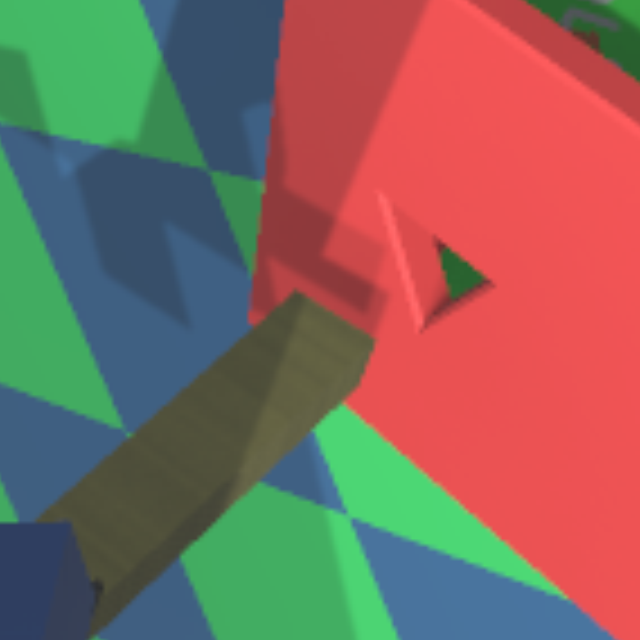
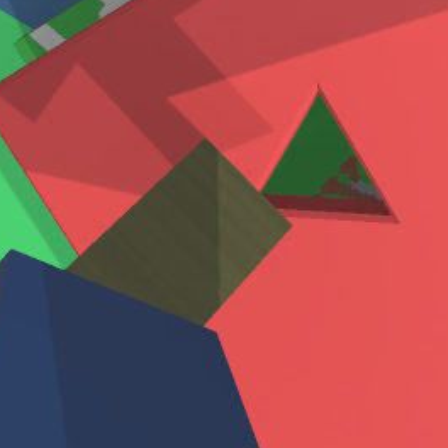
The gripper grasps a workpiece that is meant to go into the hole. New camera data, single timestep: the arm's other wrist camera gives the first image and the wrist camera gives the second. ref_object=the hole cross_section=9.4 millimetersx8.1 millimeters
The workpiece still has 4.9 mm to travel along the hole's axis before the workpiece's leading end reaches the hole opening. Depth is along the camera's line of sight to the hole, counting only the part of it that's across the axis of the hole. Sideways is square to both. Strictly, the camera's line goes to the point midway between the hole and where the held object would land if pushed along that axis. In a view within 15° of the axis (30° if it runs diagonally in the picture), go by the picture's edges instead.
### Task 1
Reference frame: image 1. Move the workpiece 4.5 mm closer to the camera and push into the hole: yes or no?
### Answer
No. Swing the workpiece's tail end 5° up in the image and 9° closer to the camera, pivoting on its leading end. Twist it 16° clockwise, as seen from its tail end. Then make that move, and guide it straight in.
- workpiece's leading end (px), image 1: (343,338)
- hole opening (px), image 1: (429,269)
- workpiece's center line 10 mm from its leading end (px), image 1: (217,454)
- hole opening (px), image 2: (317,174)
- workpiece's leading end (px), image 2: (228,201)
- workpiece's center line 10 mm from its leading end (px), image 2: (156,275)
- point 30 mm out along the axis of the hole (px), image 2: (171,385)
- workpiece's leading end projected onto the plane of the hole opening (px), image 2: (249,174)
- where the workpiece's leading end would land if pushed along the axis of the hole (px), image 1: (400,294)
